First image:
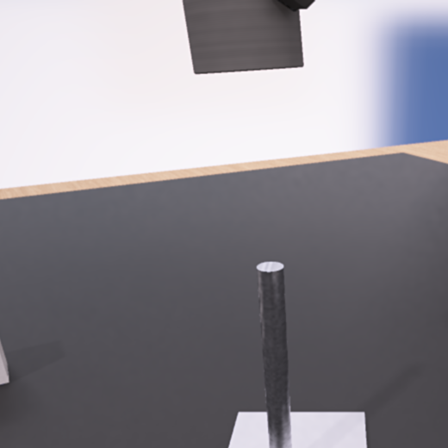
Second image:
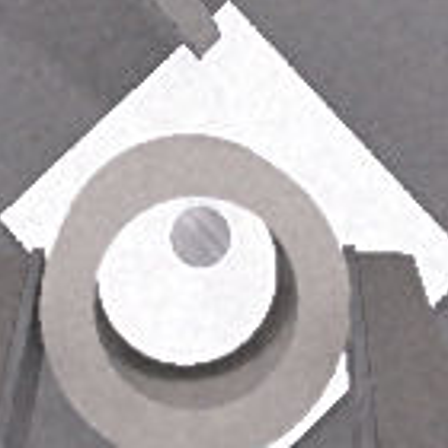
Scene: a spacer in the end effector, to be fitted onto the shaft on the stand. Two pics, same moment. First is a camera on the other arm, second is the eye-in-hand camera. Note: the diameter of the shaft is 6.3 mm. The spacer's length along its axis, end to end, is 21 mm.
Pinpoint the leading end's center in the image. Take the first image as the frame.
[249, 70]
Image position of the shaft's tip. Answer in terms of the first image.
[270, 266]
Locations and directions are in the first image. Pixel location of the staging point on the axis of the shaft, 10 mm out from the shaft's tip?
[267, 225]
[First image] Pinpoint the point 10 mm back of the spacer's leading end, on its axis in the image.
[242, 14]
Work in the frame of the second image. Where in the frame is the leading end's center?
[187, 270]
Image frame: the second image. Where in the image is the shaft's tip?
[200, 236]
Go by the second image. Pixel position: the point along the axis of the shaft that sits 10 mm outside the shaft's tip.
[197, 249]
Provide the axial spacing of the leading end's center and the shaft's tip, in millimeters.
42.4
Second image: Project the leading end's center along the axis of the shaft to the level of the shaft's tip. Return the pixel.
[201, 214]
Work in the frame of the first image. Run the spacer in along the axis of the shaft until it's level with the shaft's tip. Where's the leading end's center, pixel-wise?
[262, 269]
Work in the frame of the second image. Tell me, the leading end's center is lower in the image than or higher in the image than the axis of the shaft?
higher
